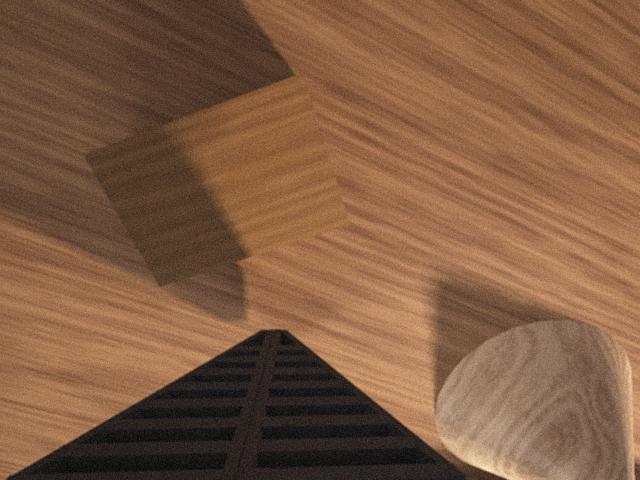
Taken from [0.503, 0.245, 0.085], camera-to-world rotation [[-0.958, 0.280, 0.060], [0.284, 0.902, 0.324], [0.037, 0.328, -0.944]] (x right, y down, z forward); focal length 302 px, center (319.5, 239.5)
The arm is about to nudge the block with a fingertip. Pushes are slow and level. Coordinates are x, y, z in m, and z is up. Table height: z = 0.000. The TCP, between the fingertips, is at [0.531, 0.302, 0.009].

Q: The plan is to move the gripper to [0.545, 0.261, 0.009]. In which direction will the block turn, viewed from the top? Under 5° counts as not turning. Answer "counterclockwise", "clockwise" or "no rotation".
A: clockwise

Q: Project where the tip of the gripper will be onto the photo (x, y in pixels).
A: [172, 244]

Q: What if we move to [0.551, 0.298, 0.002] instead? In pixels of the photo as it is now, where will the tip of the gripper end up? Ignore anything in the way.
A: [213, 344]
